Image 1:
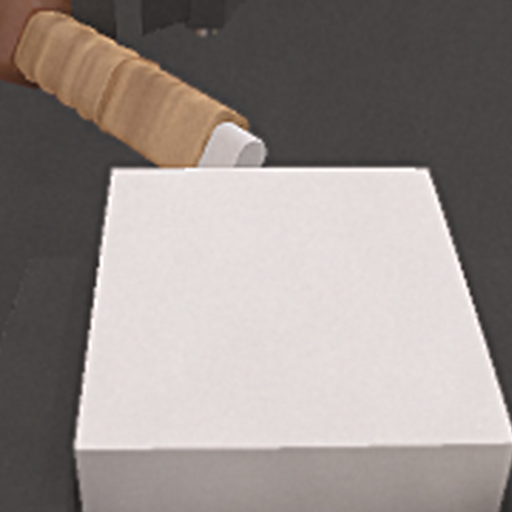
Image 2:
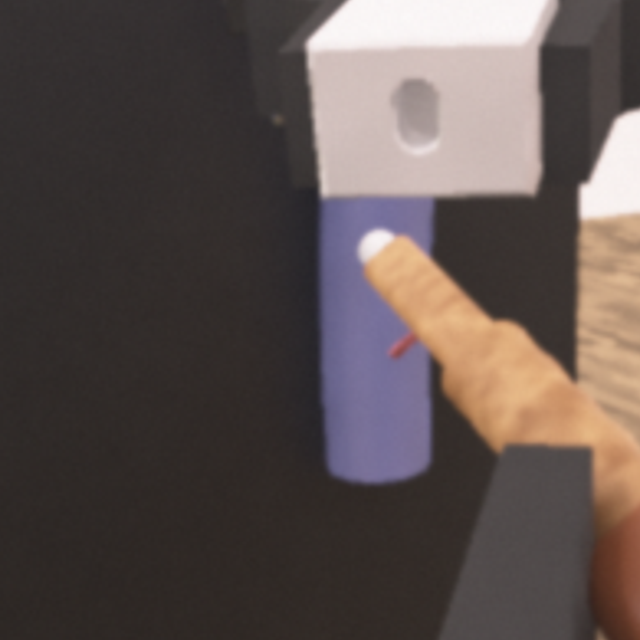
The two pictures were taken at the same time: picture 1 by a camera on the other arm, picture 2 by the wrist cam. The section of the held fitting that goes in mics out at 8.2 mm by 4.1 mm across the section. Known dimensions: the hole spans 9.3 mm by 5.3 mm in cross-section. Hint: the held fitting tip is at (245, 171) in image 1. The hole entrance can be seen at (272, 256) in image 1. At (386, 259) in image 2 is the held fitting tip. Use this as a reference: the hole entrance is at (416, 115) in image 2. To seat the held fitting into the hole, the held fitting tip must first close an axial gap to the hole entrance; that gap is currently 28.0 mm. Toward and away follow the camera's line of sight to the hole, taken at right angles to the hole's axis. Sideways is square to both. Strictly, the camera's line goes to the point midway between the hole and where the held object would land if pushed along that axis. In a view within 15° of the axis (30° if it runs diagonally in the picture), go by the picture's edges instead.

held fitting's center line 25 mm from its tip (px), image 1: (138, 103)
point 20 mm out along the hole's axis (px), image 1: (263, 153)
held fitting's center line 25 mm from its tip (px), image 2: (488, 367)
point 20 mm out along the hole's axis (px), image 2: (382, 174)
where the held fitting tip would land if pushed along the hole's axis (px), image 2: (432, 164)
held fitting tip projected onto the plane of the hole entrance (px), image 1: (254, 313)
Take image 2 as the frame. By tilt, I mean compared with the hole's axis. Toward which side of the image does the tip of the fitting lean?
Left
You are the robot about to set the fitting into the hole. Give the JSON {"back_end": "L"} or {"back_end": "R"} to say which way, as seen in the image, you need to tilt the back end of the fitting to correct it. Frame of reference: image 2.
{"back_end": "L"}
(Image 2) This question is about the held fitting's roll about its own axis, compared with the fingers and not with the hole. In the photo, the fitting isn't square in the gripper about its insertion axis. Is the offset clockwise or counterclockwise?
Counterclockwise
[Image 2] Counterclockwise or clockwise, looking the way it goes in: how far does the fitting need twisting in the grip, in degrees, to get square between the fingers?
clockwise, 30 degrees
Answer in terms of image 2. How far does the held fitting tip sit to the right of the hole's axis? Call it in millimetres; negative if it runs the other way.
5
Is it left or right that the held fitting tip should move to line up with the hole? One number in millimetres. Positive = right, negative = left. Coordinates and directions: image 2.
-5
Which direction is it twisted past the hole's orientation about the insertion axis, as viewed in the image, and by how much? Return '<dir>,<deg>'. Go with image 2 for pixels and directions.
counterclockwise,30
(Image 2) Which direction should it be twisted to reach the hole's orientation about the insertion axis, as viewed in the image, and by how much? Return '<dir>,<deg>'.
clockwise,30
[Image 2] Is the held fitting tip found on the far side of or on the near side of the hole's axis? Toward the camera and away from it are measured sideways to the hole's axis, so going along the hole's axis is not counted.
far side
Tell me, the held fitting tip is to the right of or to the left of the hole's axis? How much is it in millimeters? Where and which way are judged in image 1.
2 mm left
